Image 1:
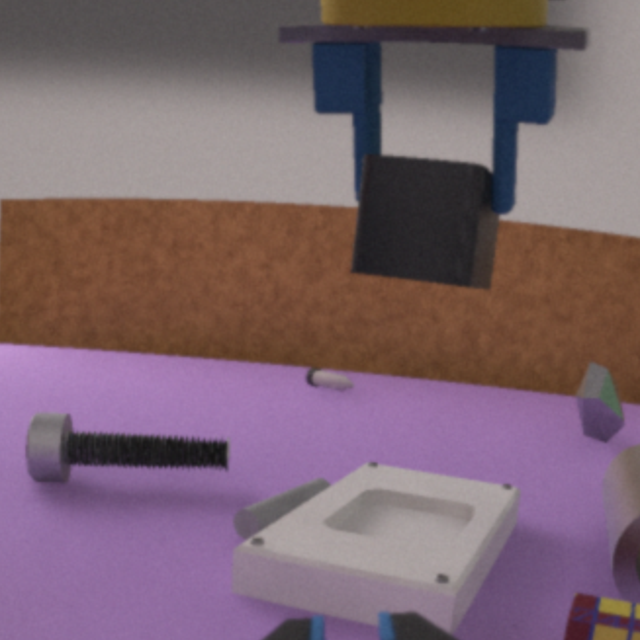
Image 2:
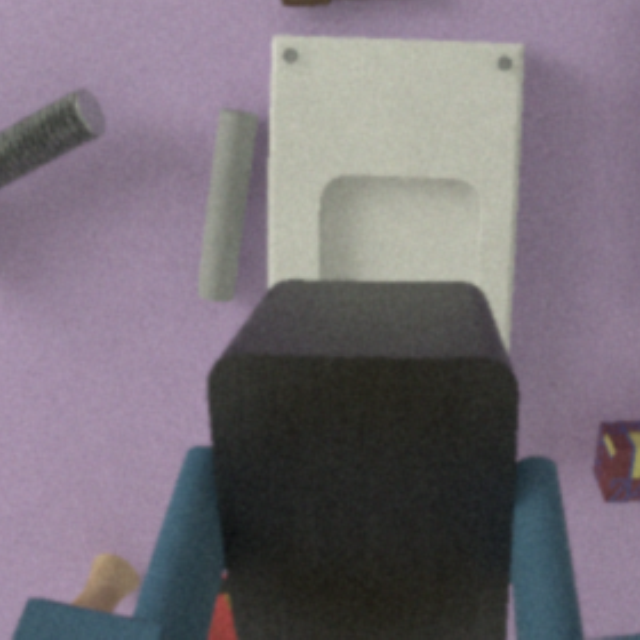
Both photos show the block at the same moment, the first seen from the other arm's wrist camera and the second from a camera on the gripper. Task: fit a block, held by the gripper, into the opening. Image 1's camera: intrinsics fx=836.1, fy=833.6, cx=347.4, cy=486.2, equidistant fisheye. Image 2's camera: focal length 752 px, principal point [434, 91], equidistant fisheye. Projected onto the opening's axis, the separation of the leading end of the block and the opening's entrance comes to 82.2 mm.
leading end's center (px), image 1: [424, 281]
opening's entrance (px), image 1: [404, 515]
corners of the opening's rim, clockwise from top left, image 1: [315, 526], [369, 486], [481, 506], [447, 551]
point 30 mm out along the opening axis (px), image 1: [412, 432]
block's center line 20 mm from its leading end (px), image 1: [431, 221]
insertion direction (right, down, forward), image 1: [-0.08, 0.96, 0.27]
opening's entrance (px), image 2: [398, 276]
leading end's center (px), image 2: [376, 415]
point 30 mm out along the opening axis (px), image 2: [392, 308]
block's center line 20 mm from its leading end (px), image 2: [371, 468]
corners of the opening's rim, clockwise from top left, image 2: [320, 173], [483, 179], [473, 371], [318, 364]
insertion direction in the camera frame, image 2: [0.00, -0.02, 1.00]
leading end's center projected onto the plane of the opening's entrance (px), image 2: [398, 288]
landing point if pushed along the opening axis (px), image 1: [402, 518]
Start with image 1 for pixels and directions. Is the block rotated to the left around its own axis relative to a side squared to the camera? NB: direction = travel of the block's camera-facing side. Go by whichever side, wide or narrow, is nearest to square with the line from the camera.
yes
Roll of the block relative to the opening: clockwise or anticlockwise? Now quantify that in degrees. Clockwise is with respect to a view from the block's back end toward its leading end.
1.8° anticlockwise
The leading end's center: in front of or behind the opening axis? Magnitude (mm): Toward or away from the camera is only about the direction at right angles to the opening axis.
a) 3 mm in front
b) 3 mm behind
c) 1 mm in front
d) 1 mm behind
a
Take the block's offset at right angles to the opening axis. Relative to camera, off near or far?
Near
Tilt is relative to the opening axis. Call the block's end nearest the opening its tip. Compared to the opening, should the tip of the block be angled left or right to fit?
Right.
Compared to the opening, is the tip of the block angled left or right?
Left.
